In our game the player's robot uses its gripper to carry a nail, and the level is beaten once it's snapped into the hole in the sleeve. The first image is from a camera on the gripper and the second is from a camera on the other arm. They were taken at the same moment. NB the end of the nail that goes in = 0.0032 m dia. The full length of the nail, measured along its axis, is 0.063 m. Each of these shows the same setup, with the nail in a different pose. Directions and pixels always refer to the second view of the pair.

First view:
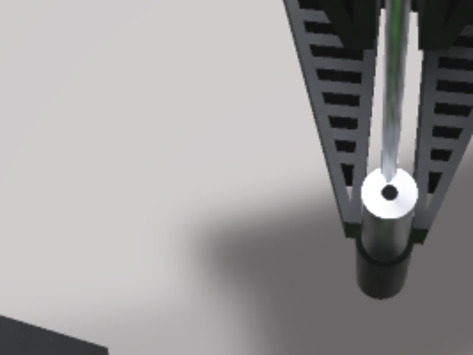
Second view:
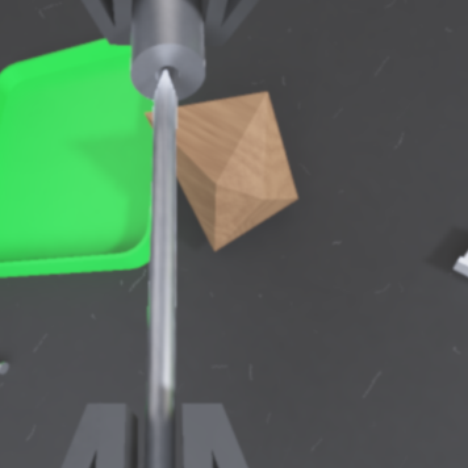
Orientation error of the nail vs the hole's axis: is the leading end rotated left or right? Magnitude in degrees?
Right, 1°
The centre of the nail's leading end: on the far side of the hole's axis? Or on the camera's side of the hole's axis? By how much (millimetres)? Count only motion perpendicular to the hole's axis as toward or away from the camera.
Camera's side, 1.6 mm
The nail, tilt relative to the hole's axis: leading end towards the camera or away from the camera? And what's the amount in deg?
0°
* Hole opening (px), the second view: (167, 75)
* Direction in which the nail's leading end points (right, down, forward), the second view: [0.03, -0.93, 0.36]

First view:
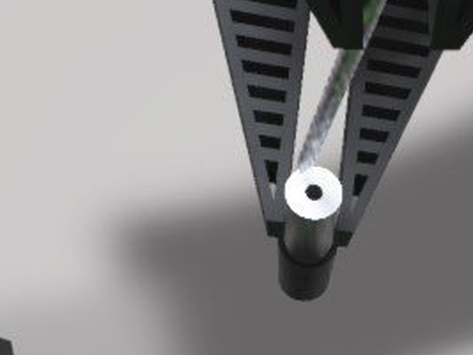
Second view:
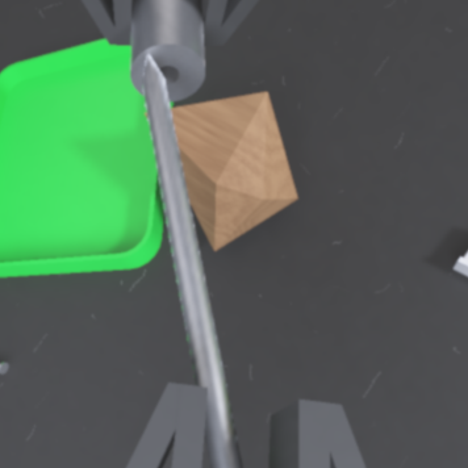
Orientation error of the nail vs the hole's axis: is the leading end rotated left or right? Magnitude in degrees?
Left, 9°
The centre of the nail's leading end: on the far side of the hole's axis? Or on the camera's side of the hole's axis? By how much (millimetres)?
Camera's side, 3.8 mm
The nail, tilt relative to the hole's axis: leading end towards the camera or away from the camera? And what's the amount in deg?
Towards, 1°
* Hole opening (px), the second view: (167, 75)
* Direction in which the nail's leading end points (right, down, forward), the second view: [-0.14, -0.93, 0.34]

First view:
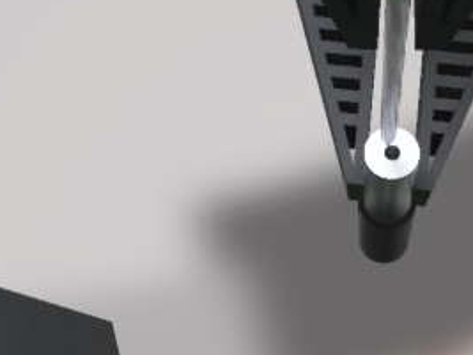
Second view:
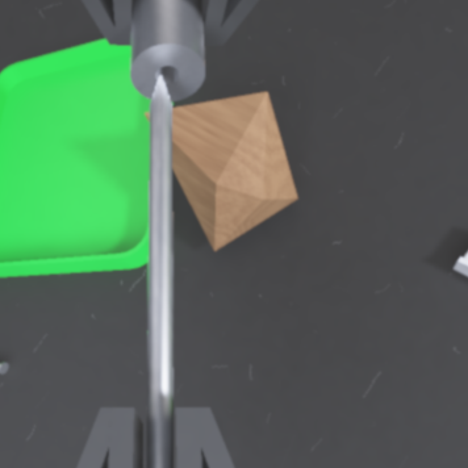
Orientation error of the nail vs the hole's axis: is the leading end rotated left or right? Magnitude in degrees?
0°
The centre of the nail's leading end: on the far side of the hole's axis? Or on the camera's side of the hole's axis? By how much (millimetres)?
Camera's side, 1.1 mm
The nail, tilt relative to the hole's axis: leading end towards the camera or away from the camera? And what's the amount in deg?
Towards, 8°
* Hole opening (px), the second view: (167, 75)
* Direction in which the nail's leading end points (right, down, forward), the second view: [0.01, -0.97, 0.23]

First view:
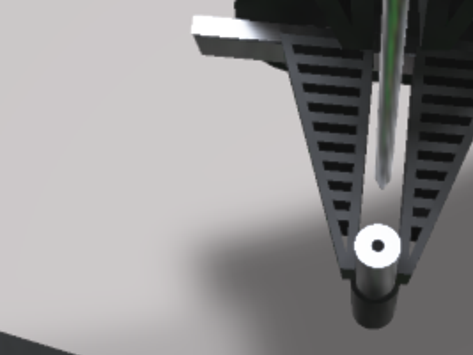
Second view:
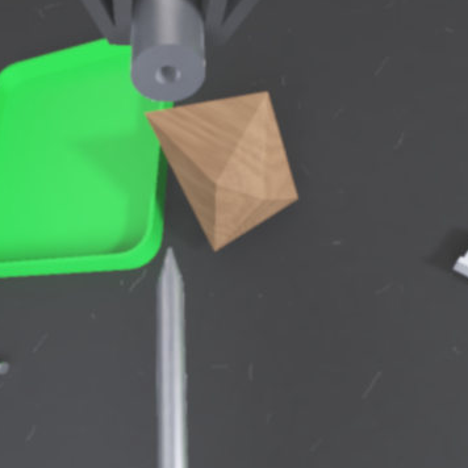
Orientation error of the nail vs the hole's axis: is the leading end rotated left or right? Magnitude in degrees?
0°
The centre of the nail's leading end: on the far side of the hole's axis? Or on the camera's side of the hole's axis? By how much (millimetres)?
0.0 mm
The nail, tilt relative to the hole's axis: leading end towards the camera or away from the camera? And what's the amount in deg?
0°
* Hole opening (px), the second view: (167, 75)
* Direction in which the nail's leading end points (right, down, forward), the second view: [0.01, -0.93, 0.36]

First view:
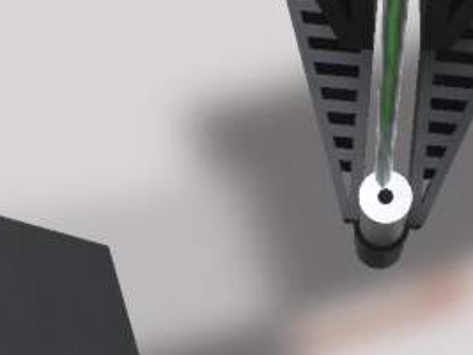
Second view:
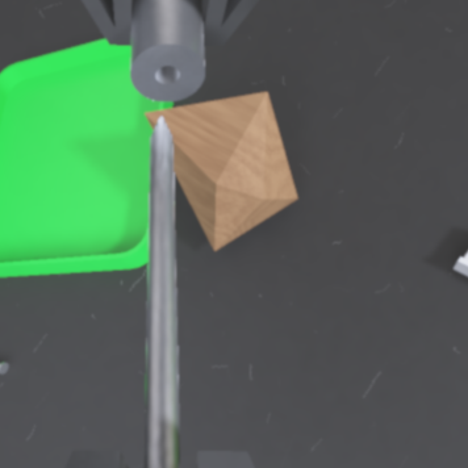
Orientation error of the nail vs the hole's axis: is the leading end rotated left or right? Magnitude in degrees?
0°
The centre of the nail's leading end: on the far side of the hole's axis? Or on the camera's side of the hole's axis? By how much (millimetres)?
Far side, 0.6 mm
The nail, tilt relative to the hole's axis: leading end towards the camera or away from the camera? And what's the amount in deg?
Away, 12°
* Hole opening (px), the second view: (167, 75)
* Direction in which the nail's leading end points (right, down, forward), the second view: [0.03, -0.84, 0.54]

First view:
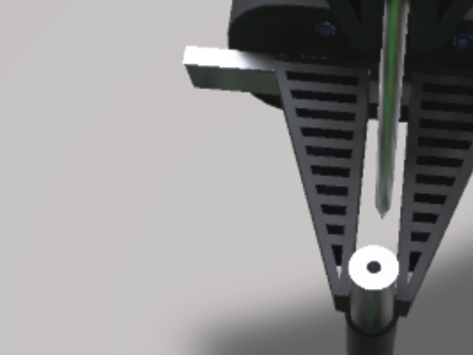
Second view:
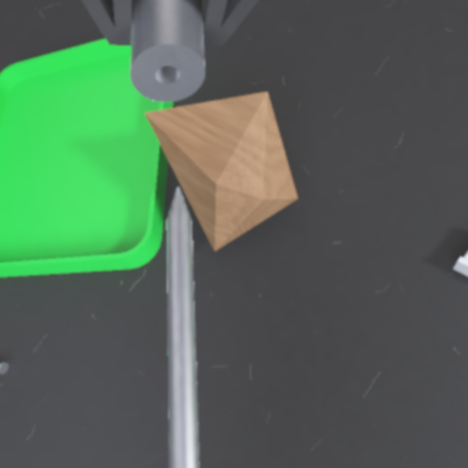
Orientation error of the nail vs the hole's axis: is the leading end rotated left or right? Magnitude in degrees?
0°
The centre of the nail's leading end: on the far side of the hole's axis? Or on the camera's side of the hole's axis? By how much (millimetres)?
0.0 mm
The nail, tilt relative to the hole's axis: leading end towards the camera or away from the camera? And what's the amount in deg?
0°
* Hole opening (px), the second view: (167, 75)
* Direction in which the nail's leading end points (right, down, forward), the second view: [0.01, -0.93, 0.36]
